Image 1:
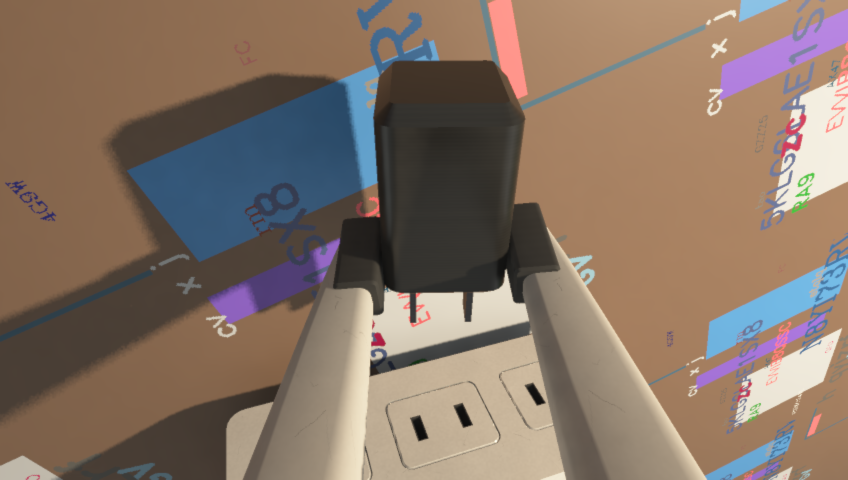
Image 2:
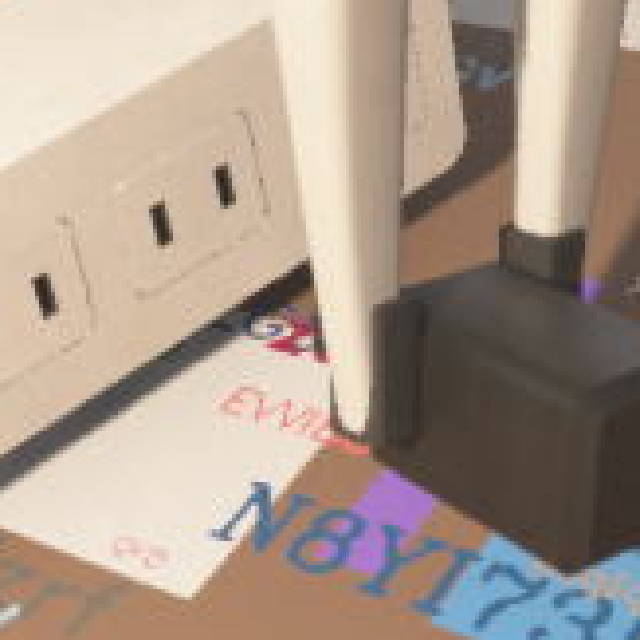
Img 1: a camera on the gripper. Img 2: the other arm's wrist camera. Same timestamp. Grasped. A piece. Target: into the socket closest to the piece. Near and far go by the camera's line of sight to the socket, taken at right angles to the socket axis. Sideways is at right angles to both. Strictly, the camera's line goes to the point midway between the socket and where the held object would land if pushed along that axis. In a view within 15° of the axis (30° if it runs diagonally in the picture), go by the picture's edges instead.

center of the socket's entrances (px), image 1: (441, 421)
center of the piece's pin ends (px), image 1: (440, 313)
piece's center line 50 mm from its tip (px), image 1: (445, 114)
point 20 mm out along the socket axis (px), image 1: (441, 372)
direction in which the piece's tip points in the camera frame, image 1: [0.00, 0.79, 0.61]
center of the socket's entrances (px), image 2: (193, 205)
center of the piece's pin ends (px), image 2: (349, 314)
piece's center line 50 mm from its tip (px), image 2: (609, 451)
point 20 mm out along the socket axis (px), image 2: (274, 251)
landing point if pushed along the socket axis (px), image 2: (193, 224)
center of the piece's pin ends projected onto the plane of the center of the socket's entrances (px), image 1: (439, 411)
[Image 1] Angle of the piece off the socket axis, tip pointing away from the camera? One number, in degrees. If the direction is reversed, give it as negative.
+3
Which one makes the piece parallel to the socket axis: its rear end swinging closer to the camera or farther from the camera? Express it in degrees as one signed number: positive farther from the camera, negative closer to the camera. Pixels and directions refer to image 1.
+3
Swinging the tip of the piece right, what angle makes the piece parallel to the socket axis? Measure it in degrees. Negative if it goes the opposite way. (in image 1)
+1
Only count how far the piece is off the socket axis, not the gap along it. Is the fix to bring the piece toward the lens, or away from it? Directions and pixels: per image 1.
Toward the lens, 3.2 mm.
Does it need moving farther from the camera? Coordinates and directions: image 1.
No.
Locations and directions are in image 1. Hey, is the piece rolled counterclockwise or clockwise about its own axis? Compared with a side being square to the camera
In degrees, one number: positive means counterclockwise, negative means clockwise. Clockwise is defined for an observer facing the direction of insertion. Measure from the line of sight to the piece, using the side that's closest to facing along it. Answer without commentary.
+4
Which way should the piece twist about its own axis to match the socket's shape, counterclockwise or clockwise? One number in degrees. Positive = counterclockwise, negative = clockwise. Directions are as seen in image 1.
+17
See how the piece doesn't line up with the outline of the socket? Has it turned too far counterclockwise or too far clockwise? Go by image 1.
clockwise
